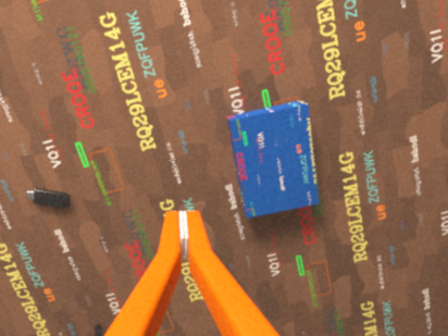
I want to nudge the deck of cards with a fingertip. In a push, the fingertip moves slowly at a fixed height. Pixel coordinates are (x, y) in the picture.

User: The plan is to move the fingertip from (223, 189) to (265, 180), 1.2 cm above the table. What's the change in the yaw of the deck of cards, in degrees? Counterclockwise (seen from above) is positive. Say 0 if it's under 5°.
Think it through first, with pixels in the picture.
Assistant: In the picture, it goes mostly right.
The center of mass is at (272, 160).
The push's line passes below the center of mass.
Pushing right, below the center of mass, turns it counterclockwise.
Answer: 19
